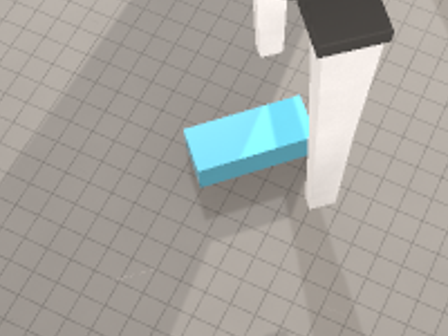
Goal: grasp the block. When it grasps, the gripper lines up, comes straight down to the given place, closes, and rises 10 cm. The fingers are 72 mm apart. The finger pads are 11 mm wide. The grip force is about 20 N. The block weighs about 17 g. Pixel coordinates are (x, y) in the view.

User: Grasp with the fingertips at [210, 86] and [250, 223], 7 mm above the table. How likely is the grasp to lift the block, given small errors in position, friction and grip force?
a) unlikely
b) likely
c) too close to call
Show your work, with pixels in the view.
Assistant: Way in: clear.
The fingers overlap it by 9 mm from their tips.
Width at the pads: 22 mm
Once gripped, the pads press on it head-on.
Weight: about 17 g
Center of mass: [250, 141], 10 mm horizontally from the middle of where it's gripped
The pads can hold that.
Answer: b
